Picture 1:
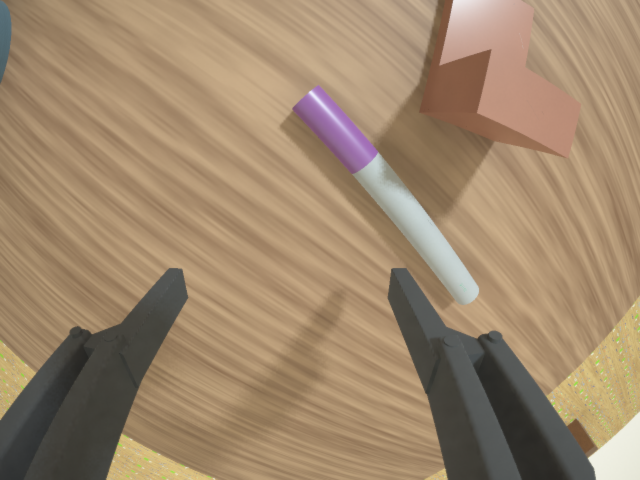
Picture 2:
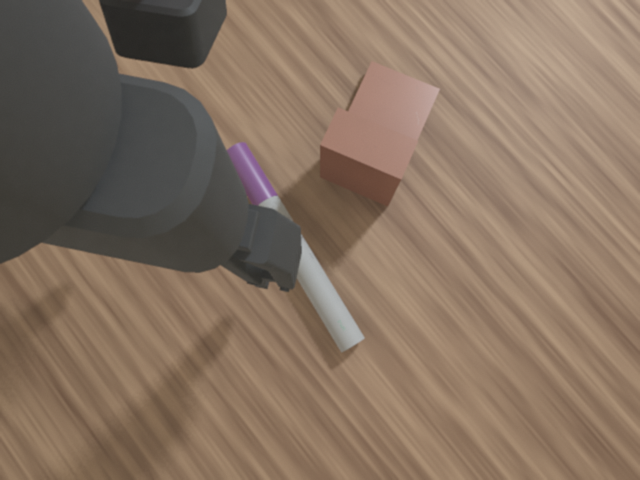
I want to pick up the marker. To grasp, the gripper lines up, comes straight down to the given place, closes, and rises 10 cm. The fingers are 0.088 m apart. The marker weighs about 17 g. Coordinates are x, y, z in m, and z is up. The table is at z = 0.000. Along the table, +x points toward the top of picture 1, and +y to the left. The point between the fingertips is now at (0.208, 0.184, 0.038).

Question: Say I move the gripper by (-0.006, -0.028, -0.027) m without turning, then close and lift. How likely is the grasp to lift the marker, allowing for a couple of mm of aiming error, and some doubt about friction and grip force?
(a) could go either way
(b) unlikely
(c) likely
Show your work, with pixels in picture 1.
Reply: Open fingertips: (256, 269) and (426, 267)
Their height above the table: 0.012 m
Way in: a finger hits the marker at (441, 256).
Answer: b

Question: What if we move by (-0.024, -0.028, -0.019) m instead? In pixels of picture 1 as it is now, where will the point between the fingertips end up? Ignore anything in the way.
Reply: (344, 306)

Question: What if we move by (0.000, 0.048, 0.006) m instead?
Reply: (173, 291)
